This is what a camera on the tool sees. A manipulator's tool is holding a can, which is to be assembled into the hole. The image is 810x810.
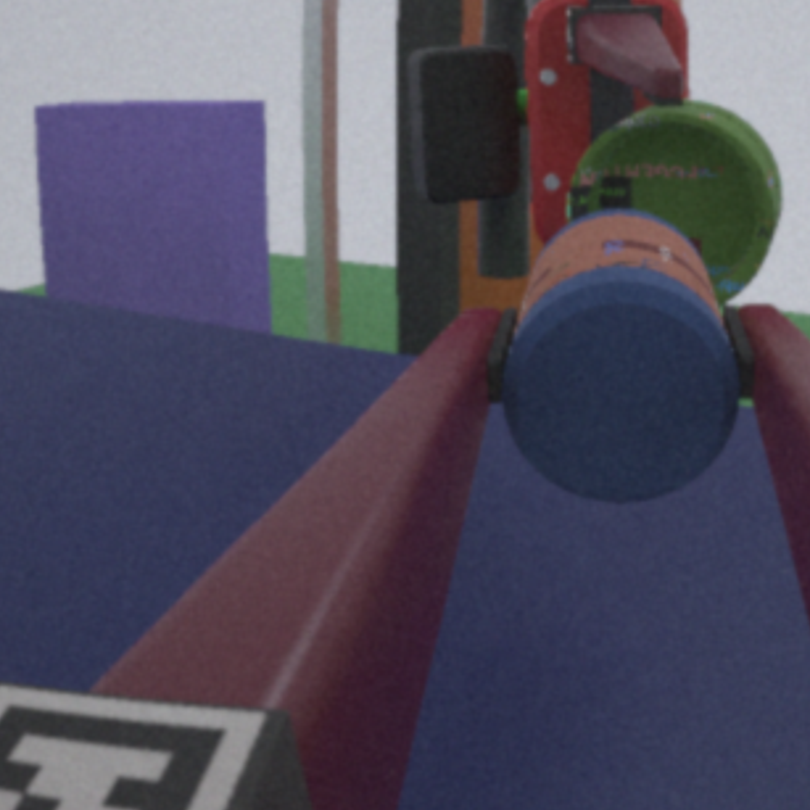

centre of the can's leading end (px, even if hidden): (619, 294)
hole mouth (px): (668, 216)
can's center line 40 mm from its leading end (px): (620, 383)
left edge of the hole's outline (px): (585, 212)
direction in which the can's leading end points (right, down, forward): [0.00, -0.30, 0.95]
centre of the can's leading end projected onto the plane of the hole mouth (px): (668, 231)
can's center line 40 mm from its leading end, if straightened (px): (547, 386)

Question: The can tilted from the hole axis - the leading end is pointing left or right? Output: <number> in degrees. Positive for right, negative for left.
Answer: -13

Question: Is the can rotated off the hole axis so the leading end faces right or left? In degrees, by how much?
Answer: left, 13°

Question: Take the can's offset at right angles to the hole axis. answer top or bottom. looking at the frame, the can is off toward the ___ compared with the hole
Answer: bottom

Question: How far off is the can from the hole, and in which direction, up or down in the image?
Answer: 3.0 mm down
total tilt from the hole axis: 13°
